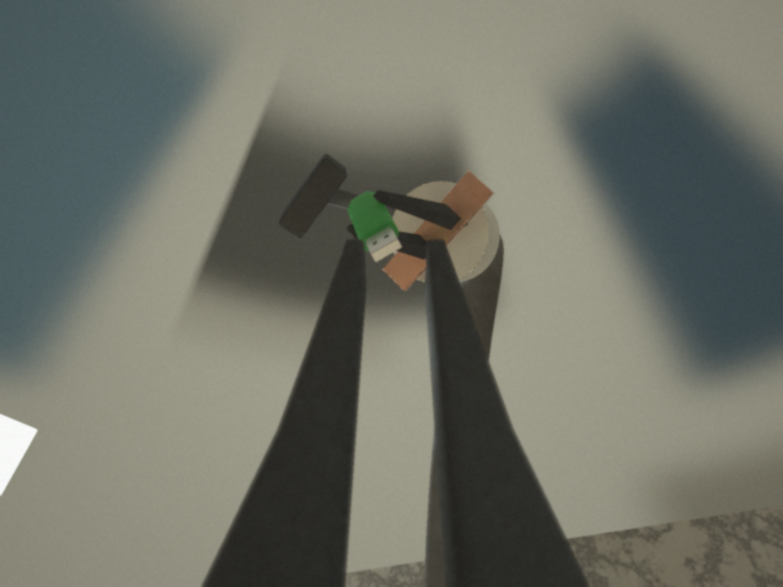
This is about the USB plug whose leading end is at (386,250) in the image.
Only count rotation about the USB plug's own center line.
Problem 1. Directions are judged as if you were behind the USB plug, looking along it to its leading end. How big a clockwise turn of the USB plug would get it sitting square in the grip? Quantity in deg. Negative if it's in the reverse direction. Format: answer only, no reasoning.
+22
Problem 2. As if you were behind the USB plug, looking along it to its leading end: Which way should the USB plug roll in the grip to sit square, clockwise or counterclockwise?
Clockwise
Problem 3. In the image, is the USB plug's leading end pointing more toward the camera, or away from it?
Toward
